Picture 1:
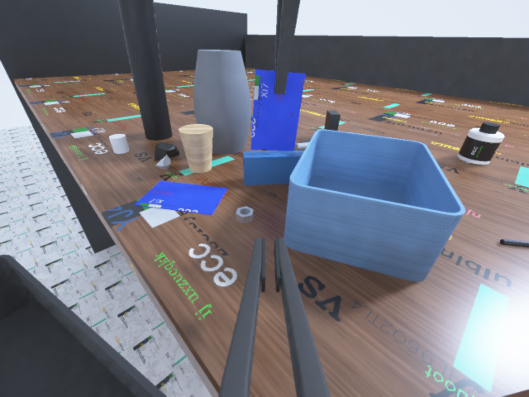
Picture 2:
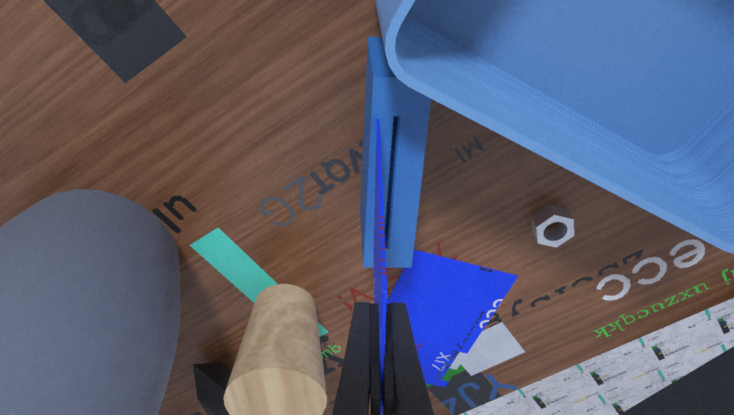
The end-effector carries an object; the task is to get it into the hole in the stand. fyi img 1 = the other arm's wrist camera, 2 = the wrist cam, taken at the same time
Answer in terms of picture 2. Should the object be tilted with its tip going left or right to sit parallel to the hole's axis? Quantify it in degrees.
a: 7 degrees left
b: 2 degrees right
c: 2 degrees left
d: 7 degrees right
c
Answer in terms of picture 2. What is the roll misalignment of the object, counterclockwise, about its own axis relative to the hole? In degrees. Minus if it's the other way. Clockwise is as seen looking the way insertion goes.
+2
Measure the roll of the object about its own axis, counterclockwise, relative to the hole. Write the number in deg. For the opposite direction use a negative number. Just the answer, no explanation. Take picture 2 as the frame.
+2
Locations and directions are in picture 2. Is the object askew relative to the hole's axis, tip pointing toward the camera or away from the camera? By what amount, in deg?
Away, 4 degrees
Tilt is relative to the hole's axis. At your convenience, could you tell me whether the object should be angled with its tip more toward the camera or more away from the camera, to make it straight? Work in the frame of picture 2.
Toward
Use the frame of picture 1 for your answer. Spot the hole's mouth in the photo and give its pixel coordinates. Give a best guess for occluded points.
(273, 153)
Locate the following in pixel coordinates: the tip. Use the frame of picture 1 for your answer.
(272, 150)
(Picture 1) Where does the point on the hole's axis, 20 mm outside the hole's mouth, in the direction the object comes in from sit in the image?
(274, 137)
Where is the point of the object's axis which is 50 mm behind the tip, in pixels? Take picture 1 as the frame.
(277, 107)
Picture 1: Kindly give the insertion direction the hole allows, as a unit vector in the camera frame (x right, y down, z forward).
[-0.03, 0.84, 0.54]
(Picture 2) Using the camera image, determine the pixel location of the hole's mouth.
(390, 188)
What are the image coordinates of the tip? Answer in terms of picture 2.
(376, 191)
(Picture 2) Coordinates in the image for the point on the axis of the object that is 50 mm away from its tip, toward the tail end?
(378, 283)
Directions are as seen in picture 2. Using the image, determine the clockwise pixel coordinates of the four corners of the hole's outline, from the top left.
(393, 120), (398, 120), (387, 247), (383, 247)
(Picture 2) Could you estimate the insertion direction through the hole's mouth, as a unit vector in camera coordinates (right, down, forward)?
[-0.04, -0.57, 0.82]
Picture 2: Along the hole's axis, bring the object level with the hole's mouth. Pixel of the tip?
(375, 188)
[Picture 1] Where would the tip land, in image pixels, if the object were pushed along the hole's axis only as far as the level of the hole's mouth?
(272, 151)
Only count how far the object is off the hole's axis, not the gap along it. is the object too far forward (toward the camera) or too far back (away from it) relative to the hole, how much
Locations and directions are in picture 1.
too far back, 5.0 mm
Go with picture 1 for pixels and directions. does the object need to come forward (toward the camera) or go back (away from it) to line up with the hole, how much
forward, 5.0 mm
